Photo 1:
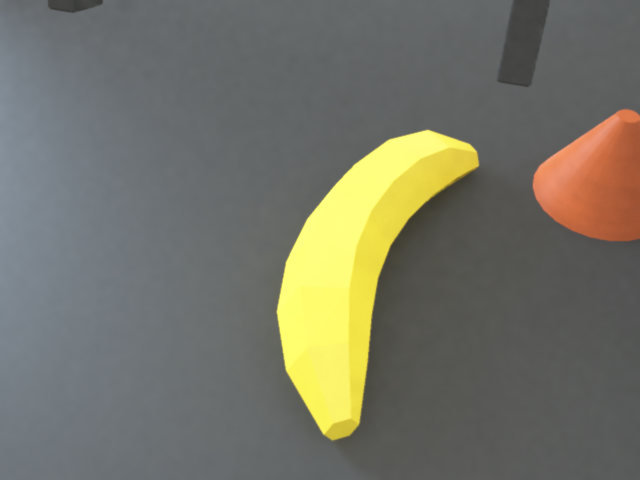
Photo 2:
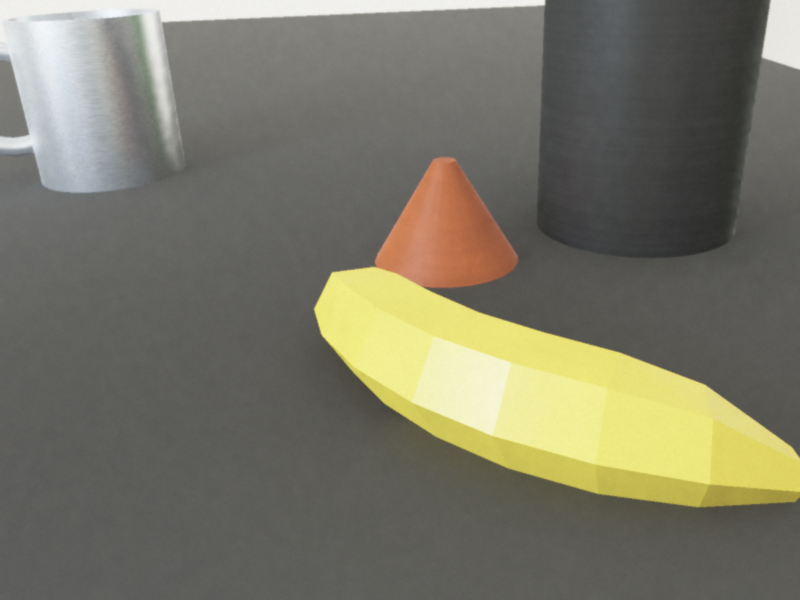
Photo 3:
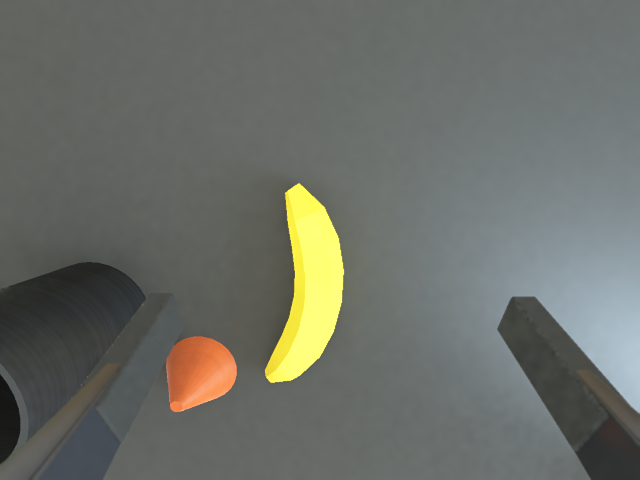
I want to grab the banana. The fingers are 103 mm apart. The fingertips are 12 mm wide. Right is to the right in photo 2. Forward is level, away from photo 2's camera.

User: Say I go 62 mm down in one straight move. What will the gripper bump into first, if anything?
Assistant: Nothing
